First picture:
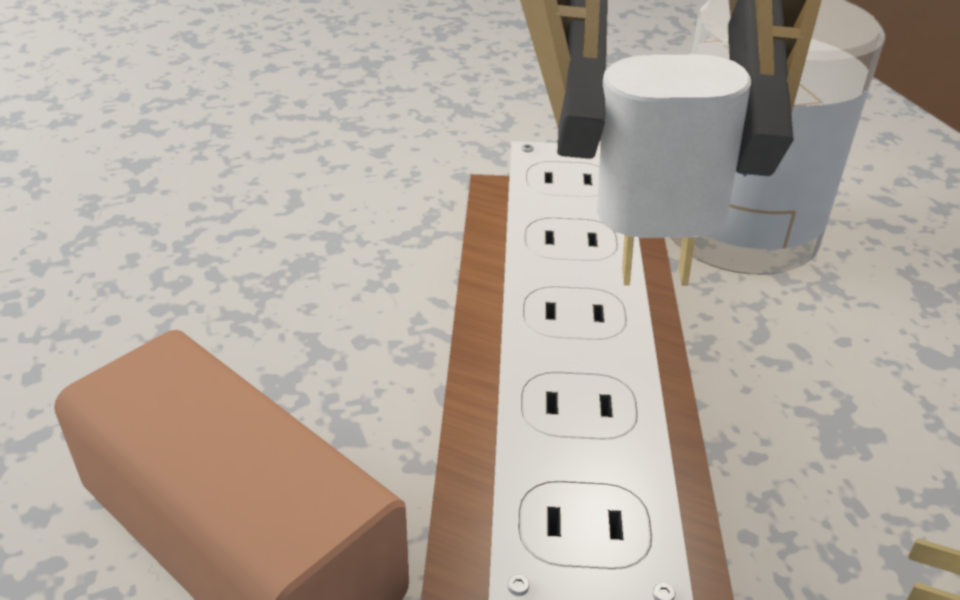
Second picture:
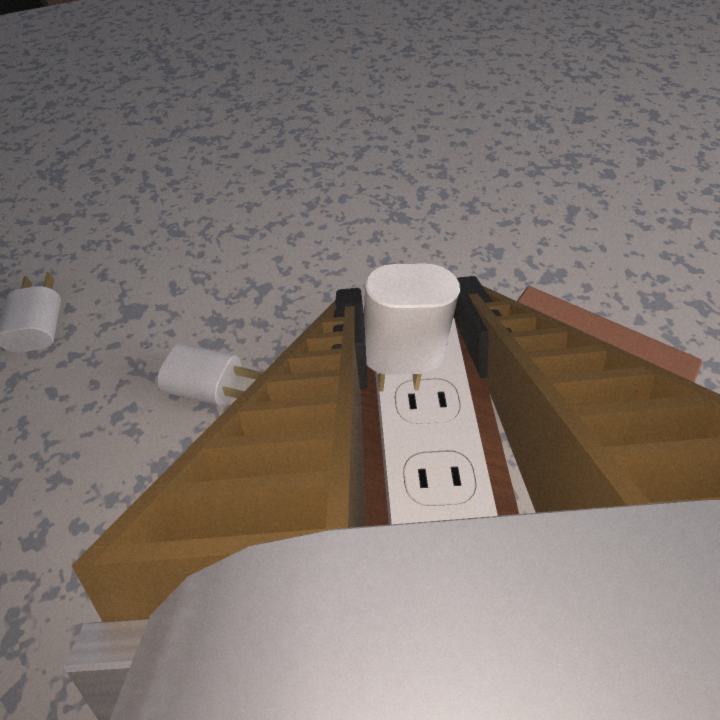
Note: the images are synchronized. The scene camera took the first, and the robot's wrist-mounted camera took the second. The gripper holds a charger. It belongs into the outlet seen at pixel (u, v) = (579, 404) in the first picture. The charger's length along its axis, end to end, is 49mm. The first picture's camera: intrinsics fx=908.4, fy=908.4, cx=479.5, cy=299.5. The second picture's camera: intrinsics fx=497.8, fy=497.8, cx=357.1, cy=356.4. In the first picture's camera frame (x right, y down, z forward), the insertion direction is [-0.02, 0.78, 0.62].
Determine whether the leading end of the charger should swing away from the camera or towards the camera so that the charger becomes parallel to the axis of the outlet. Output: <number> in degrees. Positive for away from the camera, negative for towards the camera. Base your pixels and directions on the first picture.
-2.9
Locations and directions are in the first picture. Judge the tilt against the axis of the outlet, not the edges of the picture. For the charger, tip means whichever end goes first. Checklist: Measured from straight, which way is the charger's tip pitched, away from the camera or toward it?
The tip is pitched 2.9° away from the camera.
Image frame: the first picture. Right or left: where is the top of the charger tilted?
left
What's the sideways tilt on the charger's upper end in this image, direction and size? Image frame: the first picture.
Left, 3.0°
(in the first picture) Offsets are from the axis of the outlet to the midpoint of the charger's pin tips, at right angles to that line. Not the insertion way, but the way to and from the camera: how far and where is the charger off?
12.8 mm too far from the camera
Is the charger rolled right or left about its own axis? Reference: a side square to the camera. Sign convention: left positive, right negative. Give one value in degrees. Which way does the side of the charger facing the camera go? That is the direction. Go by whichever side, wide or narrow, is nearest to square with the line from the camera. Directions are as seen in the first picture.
-9.2
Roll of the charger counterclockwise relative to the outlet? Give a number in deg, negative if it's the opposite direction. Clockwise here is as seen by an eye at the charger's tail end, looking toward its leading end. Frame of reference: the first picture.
0.0
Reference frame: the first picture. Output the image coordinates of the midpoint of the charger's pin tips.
(654, 278)
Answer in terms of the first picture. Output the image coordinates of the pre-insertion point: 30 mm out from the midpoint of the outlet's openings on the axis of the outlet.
(591, 304)
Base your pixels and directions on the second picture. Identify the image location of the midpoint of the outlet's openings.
(427, 400)
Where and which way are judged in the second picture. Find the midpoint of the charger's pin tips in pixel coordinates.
(397, 384)
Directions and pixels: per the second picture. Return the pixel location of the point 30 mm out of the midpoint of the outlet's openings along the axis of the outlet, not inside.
(433, 358)
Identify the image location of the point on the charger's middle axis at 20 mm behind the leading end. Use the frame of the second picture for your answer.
(403, 349)
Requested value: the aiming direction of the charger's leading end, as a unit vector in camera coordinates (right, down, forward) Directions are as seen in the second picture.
[-0.02, 0.63, 0.78]
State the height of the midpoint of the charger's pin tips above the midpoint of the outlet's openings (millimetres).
30.2
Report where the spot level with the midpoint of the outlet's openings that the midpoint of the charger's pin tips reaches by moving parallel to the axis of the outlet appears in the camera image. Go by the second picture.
(395, 424)
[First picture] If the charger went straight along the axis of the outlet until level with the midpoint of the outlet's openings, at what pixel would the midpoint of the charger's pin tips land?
(637, 376)
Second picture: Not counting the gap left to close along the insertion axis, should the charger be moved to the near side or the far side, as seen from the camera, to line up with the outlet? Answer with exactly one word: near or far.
far
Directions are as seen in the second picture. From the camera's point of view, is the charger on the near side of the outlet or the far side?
The near side.
